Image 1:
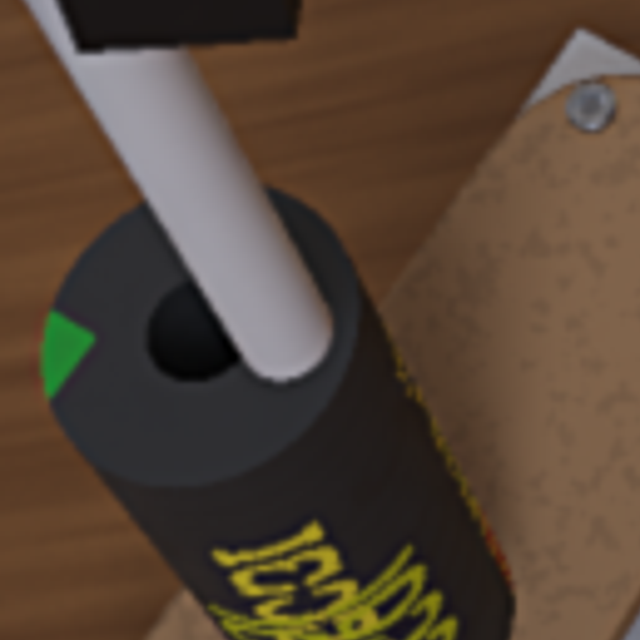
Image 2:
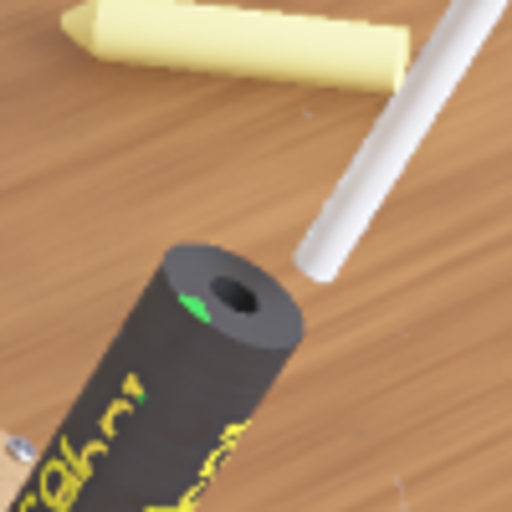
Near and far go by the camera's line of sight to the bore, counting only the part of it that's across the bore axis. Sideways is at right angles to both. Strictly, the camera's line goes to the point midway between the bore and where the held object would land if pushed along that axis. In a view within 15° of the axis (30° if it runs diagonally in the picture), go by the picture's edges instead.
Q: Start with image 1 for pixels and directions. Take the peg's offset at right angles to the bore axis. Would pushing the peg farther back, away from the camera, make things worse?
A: No

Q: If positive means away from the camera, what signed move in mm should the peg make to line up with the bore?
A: +6.2 mm

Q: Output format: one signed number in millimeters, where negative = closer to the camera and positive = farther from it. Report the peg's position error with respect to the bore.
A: -6.2

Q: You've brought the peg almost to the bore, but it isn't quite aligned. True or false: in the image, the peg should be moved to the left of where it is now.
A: True

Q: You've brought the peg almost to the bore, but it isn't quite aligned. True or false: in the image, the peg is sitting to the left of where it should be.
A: False

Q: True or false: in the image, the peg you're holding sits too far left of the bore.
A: False
